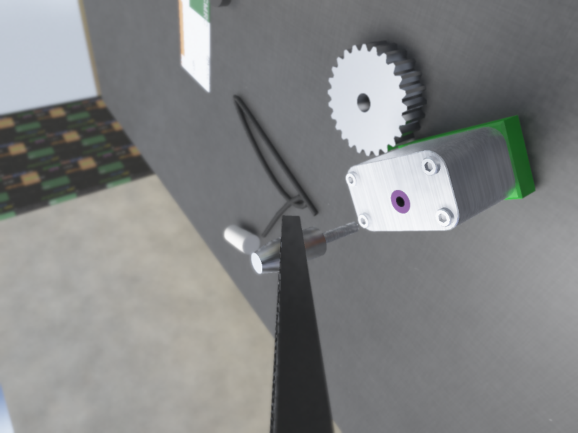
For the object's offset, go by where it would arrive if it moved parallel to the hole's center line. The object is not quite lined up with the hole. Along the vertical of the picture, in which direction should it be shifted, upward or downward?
Upward

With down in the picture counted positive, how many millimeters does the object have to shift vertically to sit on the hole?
-1 mm

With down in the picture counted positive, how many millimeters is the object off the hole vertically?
1 mm

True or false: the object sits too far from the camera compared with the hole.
True

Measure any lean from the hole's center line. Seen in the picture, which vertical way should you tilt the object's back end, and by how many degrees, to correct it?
Down, 4.1°
